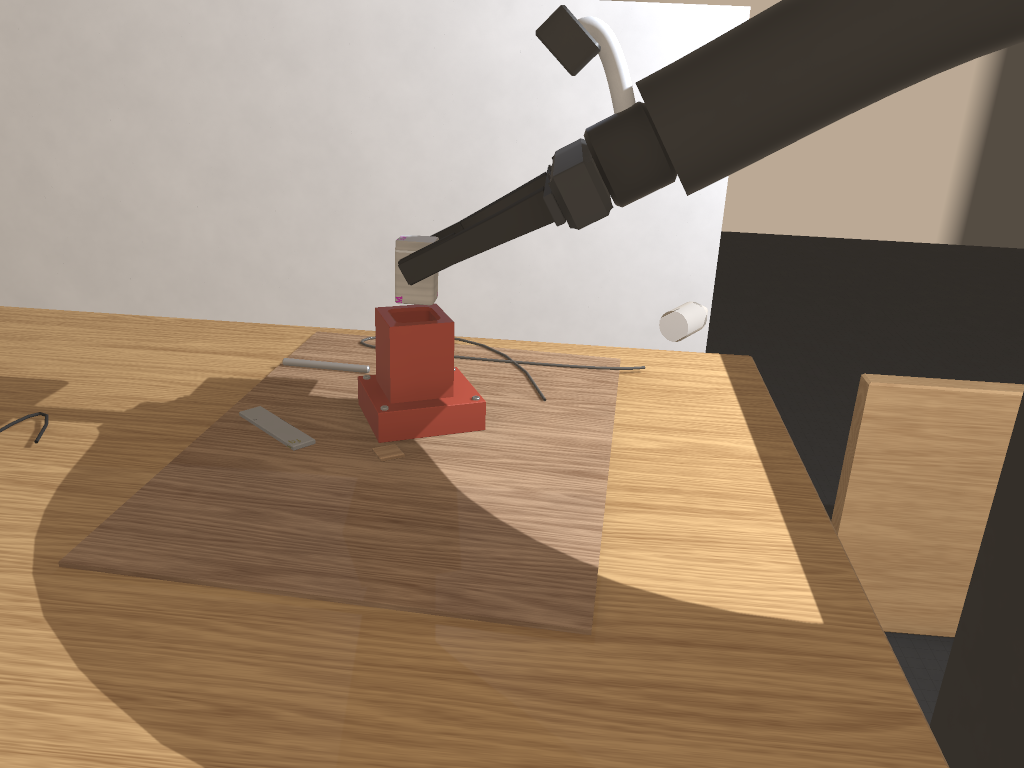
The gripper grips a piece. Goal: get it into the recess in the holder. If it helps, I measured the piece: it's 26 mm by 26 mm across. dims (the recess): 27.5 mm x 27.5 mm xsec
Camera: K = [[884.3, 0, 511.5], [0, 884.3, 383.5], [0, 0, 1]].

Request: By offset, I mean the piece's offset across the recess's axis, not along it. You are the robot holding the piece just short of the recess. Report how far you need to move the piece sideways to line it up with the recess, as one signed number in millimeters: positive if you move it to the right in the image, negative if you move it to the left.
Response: -1.7 mm
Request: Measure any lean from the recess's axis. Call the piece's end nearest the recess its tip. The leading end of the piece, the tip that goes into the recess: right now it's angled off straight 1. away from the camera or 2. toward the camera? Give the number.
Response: 2
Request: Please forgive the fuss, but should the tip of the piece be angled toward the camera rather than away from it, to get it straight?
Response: No
